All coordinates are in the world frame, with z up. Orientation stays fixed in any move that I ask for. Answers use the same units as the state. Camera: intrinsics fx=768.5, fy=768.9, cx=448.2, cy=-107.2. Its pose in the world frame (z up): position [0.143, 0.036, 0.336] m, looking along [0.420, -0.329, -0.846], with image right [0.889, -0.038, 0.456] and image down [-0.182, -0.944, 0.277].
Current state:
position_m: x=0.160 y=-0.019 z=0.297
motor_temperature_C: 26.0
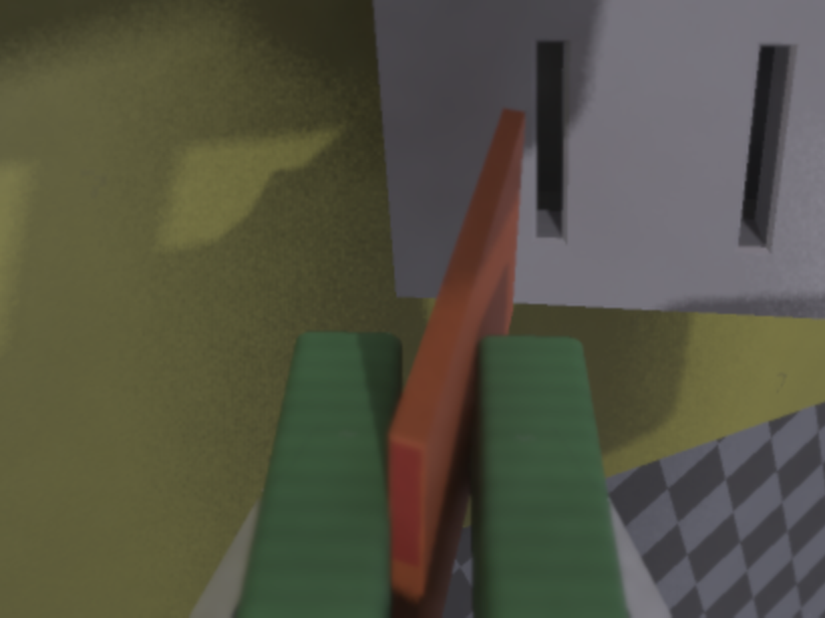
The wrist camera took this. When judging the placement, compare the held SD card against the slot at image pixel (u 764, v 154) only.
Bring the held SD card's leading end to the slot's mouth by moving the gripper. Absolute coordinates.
x=0.186 y=-0.017 z=0.305
